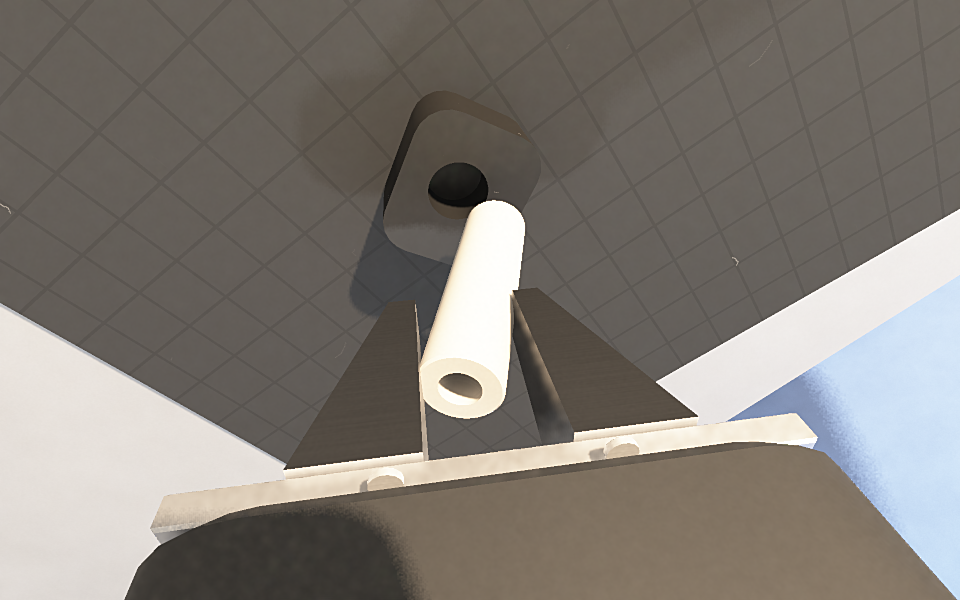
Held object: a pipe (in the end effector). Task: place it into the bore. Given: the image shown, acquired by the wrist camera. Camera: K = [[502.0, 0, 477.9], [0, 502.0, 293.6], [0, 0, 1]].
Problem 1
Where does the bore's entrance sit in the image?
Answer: x=458, y=191
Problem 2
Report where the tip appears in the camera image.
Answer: x=495, y=227
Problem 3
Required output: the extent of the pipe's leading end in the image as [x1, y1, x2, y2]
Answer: [466, 200, 524, 252]
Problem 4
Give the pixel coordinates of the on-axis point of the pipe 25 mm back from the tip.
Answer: x=486, y=269
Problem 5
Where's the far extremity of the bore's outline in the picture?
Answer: x=467, y=217
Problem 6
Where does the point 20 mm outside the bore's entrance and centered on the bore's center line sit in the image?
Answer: x=465, y=217
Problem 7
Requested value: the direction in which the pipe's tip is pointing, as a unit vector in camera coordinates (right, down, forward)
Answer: [0.13, -0.58, 0.80]
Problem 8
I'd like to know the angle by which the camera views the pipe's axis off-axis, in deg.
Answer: 29
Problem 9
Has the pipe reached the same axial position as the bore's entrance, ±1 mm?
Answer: no
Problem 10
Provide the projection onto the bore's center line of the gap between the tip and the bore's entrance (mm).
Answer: 15.3
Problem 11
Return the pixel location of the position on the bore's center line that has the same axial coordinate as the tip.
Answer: x=463, y=211
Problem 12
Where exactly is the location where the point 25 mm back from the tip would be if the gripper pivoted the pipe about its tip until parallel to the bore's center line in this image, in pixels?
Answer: x=510, y=268
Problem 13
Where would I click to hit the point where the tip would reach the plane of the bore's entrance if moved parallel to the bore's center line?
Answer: x=488, y=207
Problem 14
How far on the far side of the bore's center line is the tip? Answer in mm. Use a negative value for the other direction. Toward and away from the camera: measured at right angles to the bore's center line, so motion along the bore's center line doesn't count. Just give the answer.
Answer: 9.0
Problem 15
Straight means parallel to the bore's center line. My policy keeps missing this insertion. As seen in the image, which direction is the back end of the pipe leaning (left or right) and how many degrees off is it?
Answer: Left, 15 degrees
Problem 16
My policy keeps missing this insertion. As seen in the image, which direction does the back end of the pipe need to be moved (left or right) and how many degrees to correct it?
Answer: Right, 15 degrees
